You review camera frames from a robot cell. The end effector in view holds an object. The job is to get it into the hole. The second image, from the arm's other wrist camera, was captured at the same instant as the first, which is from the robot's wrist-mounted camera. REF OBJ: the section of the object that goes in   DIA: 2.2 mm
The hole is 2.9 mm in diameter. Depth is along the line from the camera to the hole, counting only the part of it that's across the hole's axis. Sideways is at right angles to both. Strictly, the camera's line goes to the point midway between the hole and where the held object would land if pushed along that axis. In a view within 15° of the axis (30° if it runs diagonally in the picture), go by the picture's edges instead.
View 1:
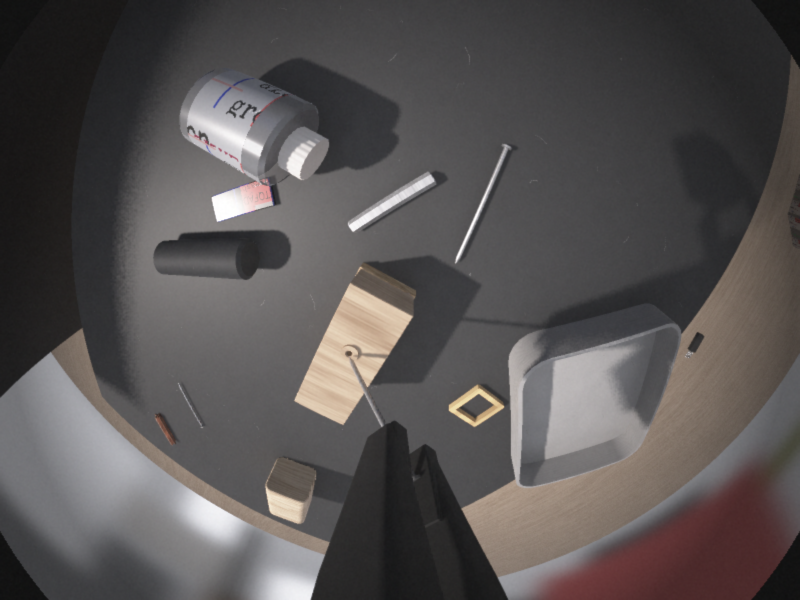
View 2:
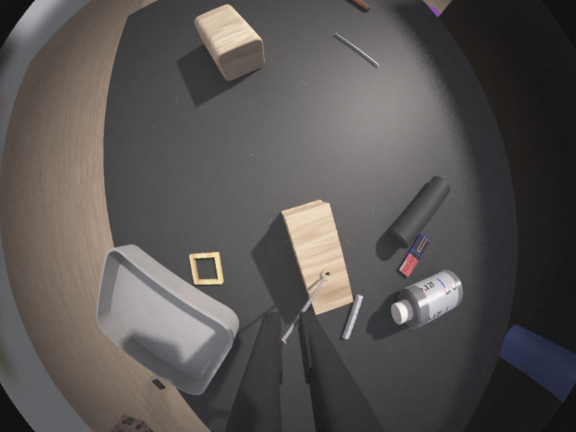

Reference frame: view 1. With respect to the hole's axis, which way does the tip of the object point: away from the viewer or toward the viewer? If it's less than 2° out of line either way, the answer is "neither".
Toward
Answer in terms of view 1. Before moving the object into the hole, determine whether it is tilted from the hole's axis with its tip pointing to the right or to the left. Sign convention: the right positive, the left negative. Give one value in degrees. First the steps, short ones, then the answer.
Tip at x=349, y=357
50 mm back along its center line: x=397, y=450
If it were straight, that would be at x=318, y=438
The difference has a component of 81.9 px to the right
At about 3.01 px/mm, that's 81.9 / 3.01 = 27.2 mm
Its rear end leans asin(27.2 / 50) = 33° that way, so its tip points to the left
=> -33
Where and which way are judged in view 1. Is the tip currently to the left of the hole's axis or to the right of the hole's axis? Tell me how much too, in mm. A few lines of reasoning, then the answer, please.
Tip at x=349, y=357, hole at x=349, y=354
Gap along the axis ≈ 1.2 mm
Pushed straight in, it lands at x=350, y=355
Its miss has a component of 1.4 px to the right
Scale that way ≈ 2.19 px/mm
Offset = 1.4 / 2.19 = 0.6 mm
=> 0.6 mm right
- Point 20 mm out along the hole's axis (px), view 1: x=339, y=379
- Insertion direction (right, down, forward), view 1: [0.05, -0.34, 0.94]
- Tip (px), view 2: x=326, y=274
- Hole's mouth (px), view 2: x=327, y=274
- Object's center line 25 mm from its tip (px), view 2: x=313, y=296
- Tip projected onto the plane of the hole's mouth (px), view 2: x=326, y=274
